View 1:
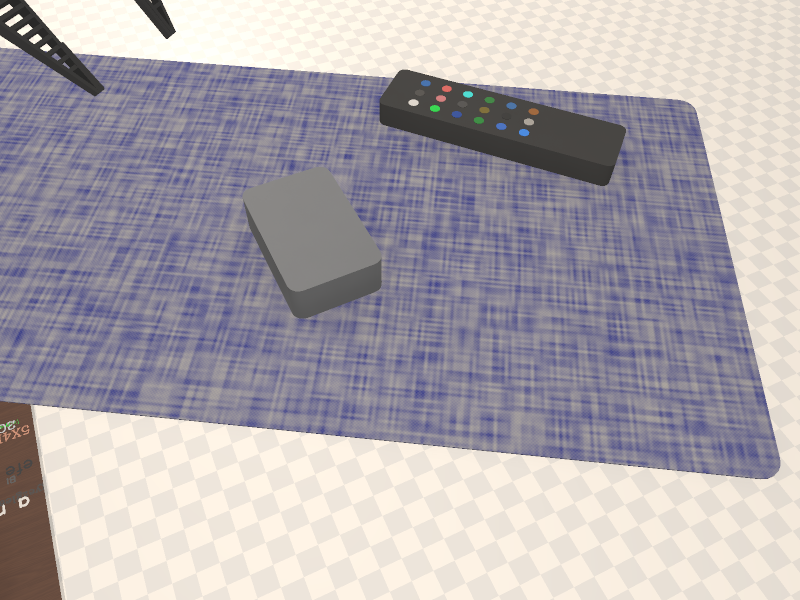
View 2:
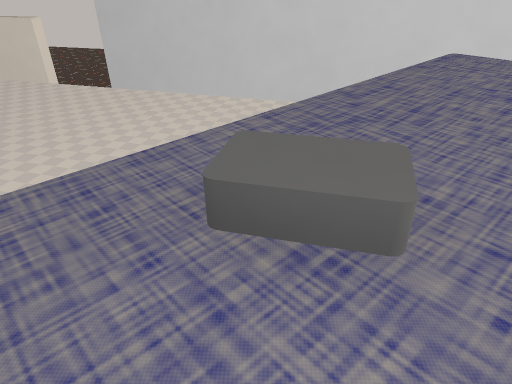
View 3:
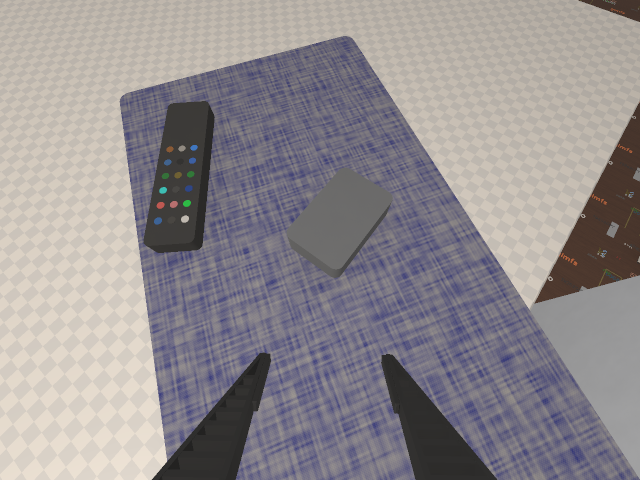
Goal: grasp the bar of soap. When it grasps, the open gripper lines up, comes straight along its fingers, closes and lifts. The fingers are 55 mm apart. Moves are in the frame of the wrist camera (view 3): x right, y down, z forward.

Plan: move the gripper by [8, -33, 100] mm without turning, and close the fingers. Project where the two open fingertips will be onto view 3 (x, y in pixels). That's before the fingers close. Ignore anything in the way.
[300, 270] and [365, 270]

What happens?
It slips out as the fingers close.
